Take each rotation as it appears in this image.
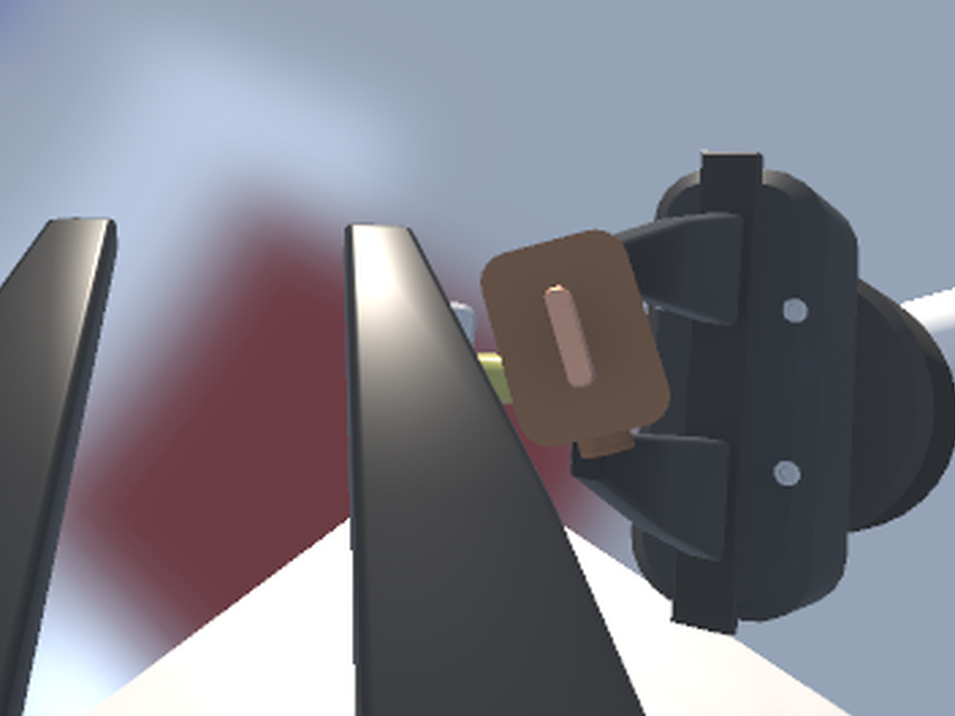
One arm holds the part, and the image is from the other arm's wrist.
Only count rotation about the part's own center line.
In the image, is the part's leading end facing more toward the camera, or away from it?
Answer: toward
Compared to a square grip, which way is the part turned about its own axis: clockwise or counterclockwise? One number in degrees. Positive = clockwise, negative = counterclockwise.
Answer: -21
